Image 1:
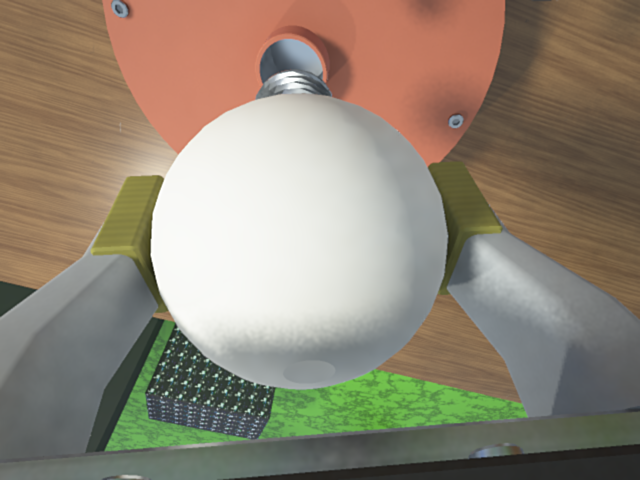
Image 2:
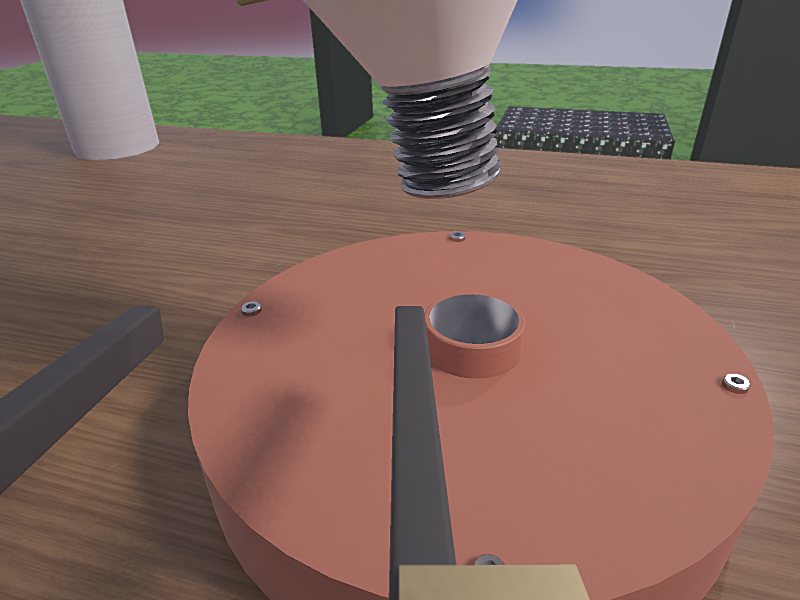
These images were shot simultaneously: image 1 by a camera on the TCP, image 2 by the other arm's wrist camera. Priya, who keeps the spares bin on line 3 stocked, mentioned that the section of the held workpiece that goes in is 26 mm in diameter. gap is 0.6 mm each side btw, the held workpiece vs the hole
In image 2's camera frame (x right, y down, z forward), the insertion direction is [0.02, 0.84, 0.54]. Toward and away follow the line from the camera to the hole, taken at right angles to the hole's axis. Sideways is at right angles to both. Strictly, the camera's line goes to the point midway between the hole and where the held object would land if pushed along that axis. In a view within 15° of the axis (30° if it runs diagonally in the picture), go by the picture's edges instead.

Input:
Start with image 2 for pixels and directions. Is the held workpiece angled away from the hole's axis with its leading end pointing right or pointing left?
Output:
right
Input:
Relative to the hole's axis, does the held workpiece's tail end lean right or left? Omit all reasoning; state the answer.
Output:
left
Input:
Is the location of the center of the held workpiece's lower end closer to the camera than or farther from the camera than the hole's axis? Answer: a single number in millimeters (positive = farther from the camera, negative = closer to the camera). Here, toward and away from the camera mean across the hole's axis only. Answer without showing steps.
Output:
-7.8
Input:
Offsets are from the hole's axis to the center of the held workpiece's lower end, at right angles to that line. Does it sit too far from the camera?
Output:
No.
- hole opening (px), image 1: (291, 74)
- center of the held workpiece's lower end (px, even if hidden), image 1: (294, 108)
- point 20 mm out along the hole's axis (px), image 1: (283, 94)
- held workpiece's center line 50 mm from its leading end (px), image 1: (300, 211)
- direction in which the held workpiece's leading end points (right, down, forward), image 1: [-0.07, -0.71, 0.70]
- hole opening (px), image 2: (474, 317)
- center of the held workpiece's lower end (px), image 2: (450, 180)
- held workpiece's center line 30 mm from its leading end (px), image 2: (430, 51)
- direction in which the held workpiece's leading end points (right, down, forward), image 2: [0.19, 0.83, 0.52]
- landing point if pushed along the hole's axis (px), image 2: (446, 330)
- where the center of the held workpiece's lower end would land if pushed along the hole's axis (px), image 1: (311, 57)
